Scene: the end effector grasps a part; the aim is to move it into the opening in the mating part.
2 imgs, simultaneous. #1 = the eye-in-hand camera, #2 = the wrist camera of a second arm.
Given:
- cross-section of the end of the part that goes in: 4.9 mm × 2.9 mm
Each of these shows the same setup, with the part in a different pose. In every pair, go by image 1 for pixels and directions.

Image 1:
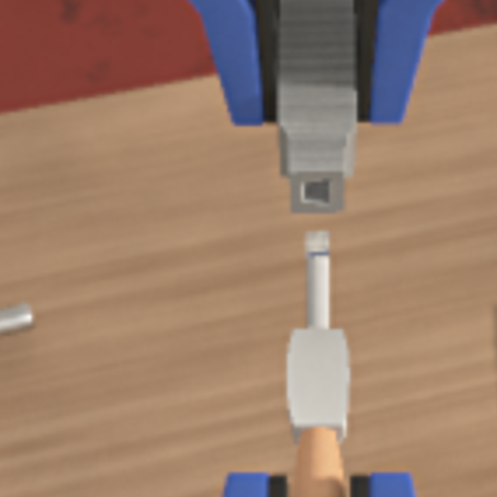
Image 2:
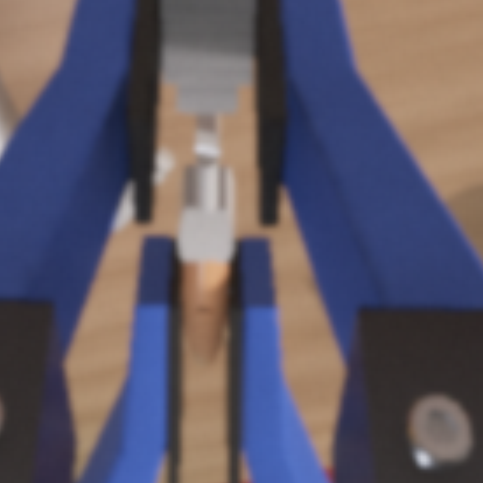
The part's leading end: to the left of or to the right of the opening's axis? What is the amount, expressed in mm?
0.0 mm
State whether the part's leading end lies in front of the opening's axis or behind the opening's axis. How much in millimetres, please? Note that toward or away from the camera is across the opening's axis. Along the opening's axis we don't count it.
0.0 mm
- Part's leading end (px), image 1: (317, 240)
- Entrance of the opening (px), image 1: (317, 193)
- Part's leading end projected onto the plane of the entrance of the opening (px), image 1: (317, 193)
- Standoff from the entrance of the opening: 7.2 mm

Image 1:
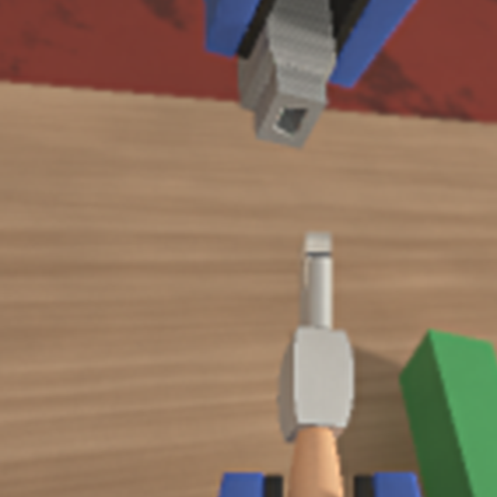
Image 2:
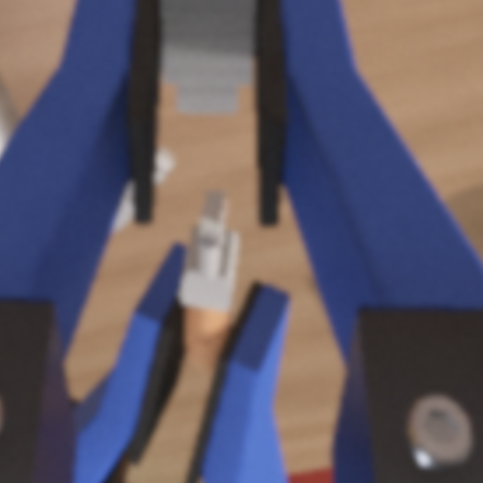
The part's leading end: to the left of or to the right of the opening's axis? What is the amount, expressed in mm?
1.7 mm right
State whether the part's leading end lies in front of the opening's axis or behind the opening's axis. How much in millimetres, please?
1.3 mm in front
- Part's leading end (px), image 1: (314, 240)
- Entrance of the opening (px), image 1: (290, 121)
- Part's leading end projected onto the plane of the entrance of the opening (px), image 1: (302, 113)
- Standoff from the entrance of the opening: 22.7 mm

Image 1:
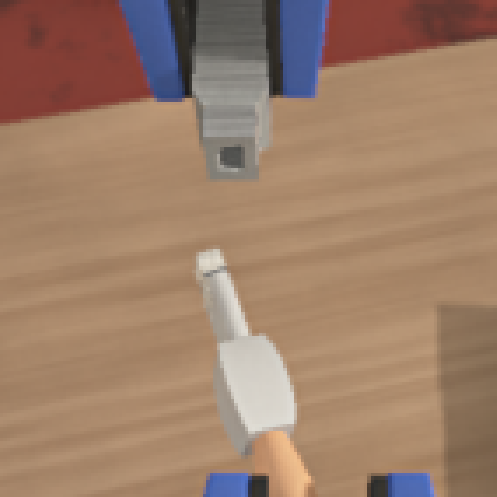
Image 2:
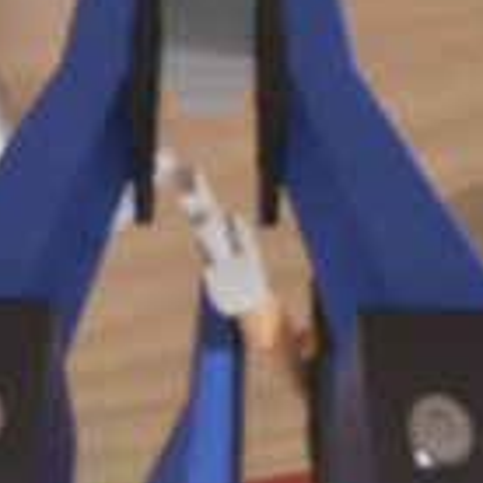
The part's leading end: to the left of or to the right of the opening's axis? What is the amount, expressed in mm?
2.8 mm left
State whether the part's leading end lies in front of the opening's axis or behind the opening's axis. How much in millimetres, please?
1.4 mm in front
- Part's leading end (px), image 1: (206, 260)
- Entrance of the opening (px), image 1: (231, 159)
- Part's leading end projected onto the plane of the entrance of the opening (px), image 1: (211, 151)
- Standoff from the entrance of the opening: 17.8 mm
